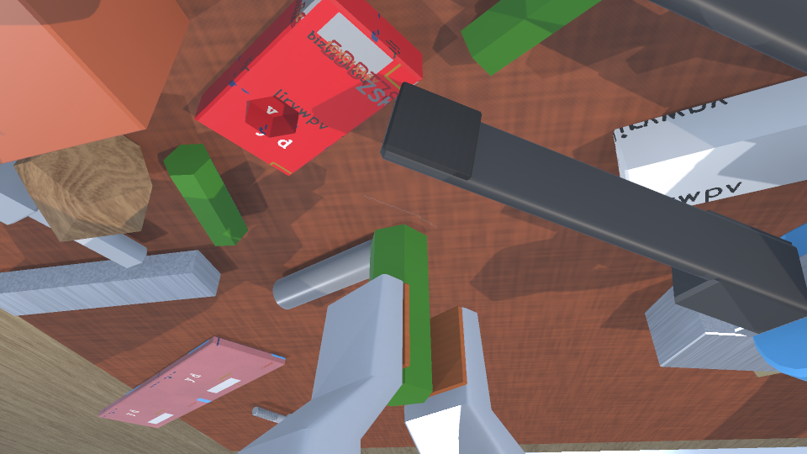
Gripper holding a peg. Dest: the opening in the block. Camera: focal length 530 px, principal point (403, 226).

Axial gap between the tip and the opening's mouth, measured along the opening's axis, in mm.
32.4 mm

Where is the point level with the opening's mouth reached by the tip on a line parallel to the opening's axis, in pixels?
(399, 144)

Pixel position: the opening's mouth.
(271, 117)

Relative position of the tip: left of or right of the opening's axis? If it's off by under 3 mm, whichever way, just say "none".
right

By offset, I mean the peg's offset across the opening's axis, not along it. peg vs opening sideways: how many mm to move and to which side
34.5 mm, left

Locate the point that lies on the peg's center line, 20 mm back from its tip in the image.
(398, 317)

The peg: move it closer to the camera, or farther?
Closer

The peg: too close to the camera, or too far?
Too far

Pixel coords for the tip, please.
(398, 241)

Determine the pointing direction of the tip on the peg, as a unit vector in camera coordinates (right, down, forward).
[0.00, -0.81, 0.58]

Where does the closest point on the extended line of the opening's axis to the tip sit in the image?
(250, 216)

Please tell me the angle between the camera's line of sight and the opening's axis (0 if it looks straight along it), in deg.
45

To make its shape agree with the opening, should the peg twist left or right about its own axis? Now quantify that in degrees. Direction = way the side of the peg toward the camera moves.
6° right

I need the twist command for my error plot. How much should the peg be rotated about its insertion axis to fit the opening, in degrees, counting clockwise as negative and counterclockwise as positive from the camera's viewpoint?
-6°

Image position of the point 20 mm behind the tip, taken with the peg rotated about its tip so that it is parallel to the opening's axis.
(397, 317)

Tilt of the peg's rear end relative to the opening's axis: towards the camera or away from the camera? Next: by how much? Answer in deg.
0°
